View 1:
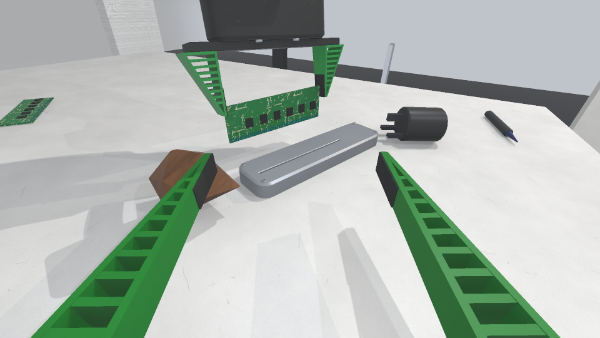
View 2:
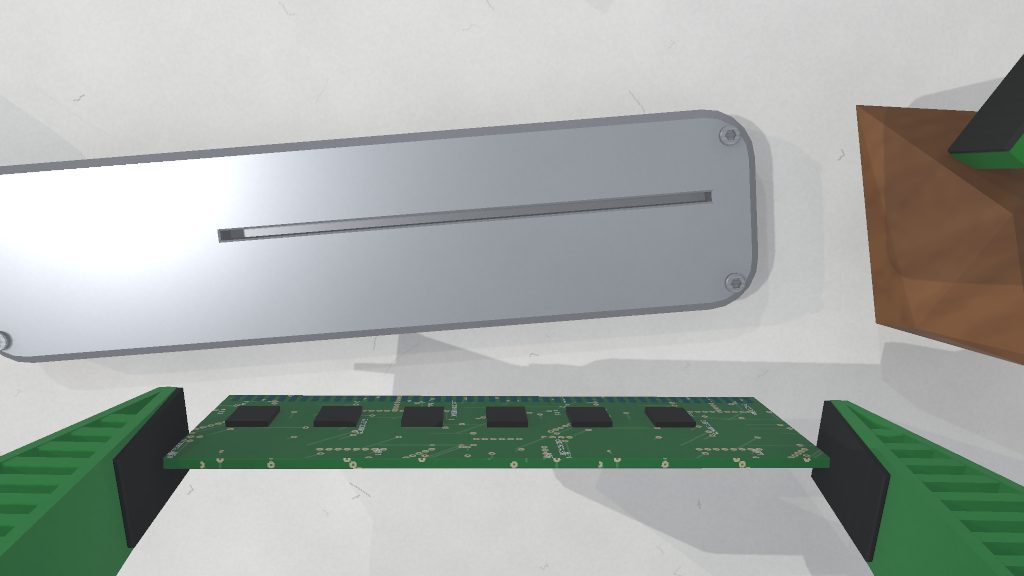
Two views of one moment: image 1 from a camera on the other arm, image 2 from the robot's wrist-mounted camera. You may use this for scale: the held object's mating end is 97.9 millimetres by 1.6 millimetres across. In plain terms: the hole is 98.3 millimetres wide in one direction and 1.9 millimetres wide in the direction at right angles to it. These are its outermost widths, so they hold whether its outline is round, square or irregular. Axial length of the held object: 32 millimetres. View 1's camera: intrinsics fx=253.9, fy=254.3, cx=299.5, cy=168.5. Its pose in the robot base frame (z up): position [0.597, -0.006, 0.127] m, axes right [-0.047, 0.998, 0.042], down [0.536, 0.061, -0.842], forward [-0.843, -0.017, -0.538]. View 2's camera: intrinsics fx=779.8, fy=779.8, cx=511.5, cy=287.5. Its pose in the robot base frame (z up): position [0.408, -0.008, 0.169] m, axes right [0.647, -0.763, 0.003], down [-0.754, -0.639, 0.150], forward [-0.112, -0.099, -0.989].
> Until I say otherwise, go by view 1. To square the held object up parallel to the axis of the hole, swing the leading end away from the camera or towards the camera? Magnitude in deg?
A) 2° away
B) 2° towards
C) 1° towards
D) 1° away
B

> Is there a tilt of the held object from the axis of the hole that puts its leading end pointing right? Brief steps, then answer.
Leading end at (278, 128)
30 mm back along its center line: (276, 97)
If it were straight, that would be at (277, 97)
The difference has a component of 1.5 px left
At about 1.13 px/mm, that's 1.5 / 1.13 = 1.3 mm
Its back end leans asin(1.3 / 30) = 2° that way, so its leading end points right
Answer: Yes

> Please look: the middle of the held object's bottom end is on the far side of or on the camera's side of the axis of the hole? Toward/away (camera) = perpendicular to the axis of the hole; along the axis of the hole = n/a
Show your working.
Leading end at (278, 128), hole at (304, 154)
Gap along the axis ≈ 14.4 mm
Pushed straight in, it lands at (278, 142)
Its miss has a component of 11.5 px away from the camera
Scale that way ≈ 0.5 px/mm
Offset = 11.5 / 0.5 = 23.0 mm
Answer: Far side

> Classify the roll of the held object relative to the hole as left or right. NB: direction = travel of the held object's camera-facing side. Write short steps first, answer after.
Across its leading end, its midline runs from (232, 142) to (315, 116)
Matched to the hole, that would run from (235, 144) to (312, 115)
So it's rolled about 6° left
Answer: Left
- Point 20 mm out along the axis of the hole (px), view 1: (305, 134)
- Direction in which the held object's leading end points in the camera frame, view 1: [0.00, 0.82, 0.57]
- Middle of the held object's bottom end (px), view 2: (496, 399)
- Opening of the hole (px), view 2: (465, 216)
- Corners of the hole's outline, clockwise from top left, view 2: (230, 230), (700, 192), (701, 202), (231, 239)
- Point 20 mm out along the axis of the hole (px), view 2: (459, 223)
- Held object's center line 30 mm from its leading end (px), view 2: (504, 458)
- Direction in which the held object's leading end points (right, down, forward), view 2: [-0.06, -0.15, 0.99]
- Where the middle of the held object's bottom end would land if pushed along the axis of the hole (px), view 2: (497, 379)
